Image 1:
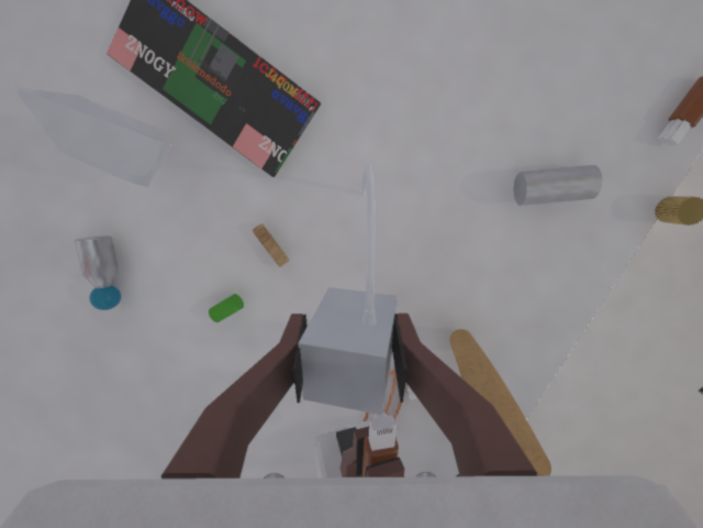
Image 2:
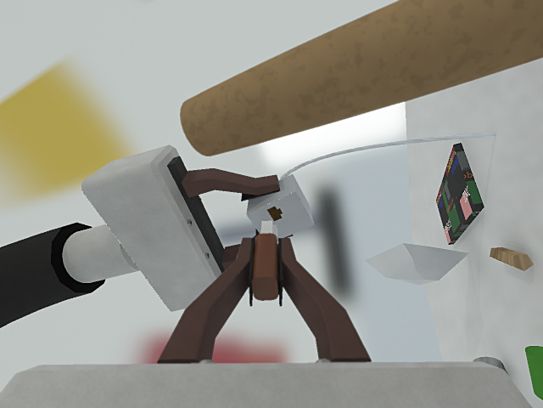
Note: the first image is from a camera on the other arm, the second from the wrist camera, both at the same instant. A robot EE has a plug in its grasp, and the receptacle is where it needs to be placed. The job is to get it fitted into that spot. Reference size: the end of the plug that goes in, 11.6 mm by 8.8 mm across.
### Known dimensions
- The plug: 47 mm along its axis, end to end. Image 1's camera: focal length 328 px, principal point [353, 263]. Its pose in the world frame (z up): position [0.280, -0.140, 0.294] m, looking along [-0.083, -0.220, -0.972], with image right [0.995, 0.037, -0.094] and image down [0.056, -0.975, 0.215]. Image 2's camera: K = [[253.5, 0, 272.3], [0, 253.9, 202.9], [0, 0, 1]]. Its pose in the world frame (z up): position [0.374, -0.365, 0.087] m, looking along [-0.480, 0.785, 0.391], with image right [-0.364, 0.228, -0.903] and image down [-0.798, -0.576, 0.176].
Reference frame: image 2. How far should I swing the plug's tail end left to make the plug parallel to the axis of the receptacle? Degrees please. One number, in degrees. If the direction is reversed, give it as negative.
-1
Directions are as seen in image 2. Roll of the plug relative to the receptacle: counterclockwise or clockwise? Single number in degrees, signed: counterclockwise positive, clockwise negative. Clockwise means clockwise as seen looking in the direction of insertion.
-23
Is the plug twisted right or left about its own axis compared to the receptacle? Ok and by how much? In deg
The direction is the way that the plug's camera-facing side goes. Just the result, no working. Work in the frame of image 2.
23° right
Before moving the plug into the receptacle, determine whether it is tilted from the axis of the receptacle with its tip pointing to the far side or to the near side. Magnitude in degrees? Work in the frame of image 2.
1° to the near side
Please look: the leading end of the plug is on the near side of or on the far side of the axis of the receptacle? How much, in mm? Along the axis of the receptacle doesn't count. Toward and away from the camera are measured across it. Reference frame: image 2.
7.7 mm to the near side
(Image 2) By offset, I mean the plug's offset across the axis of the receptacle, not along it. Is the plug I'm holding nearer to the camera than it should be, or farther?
It's nearer than it should be.
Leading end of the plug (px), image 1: [383, 422]
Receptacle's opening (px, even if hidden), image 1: [366, 375]
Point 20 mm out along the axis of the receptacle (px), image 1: [365, 406]
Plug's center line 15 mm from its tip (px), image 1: [381, 442]
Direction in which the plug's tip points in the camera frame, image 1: [0.02, -0.90, -0.44]
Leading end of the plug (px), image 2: [268, 228]
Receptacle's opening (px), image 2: [274, 213]
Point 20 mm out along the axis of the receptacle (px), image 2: [275, 230]
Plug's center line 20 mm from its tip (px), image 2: [266, 249]
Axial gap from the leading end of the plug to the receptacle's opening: 28.1 mm
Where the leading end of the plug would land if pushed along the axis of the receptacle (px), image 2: [268, 205]
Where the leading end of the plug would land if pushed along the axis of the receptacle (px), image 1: [386, 380]
